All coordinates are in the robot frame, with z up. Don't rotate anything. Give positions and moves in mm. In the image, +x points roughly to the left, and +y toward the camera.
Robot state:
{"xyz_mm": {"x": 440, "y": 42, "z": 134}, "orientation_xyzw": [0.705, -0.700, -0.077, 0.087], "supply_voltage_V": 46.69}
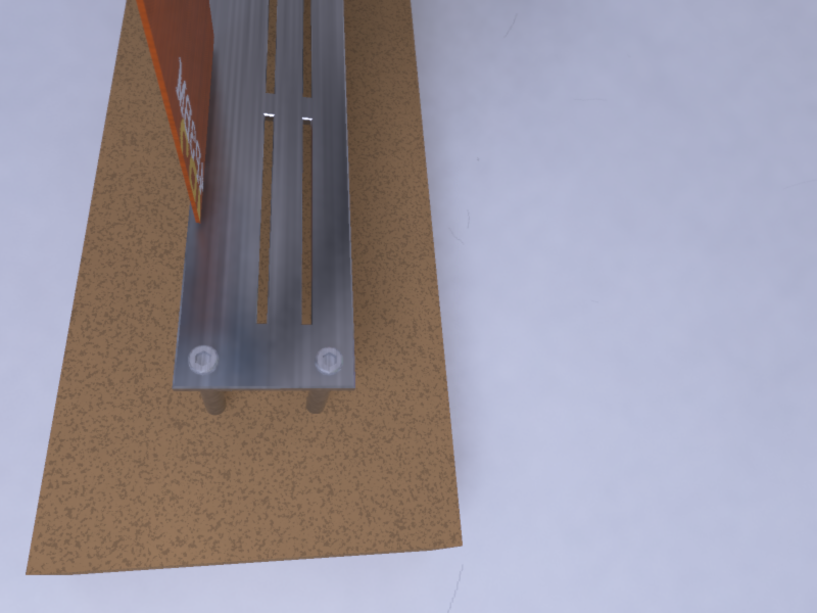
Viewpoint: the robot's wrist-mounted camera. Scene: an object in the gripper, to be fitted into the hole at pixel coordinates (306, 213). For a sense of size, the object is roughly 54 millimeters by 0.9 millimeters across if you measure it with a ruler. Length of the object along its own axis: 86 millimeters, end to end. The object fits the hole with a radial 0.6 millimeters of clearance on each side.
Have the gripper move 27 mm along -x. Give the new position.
{"x": 413, "y": 42, "z": 134}
